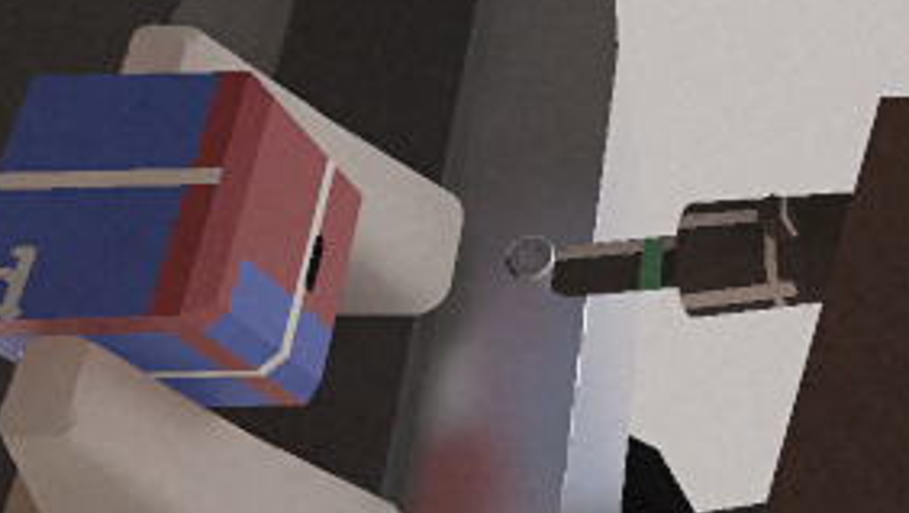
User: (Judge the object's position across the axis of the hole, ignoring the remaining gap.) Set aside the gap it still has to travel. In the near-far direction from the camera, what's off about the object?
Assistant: It's too near the camera.
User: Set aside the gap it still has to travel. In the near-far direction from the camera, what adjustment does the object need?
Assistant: Move it farther from the camera.
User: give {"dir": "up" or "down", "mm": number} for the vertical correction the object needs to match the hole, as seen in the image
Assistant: {"dir": "up", "mm": 1.1}
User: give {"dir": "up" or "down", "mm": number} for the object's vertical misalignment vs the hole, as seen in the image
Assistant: {"dir": "down", "mm": 1.1}
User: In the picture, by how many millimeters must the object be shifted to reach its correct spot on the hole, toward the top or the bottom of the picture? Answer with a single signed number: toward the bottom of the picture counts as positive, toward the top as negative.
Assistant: -1.1 mm
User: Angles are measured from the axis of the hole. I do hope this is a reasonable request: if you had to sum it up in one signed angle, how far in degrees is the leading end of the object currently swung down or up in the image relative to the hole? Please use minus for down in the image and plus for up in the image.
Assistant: -4°
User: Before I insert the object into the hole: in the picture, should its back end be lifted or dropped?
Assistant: Dropped
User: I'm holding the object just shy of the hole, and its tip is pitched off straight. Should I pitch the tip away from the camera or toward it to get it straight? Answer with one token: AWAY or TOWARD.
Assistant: TOWARD
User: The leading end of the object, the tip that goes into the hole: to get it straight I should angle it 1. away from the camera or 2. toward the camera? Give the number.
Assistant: 2
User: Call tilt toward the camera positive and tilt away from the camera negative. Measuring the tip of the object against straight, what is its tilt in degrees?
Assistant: -8°
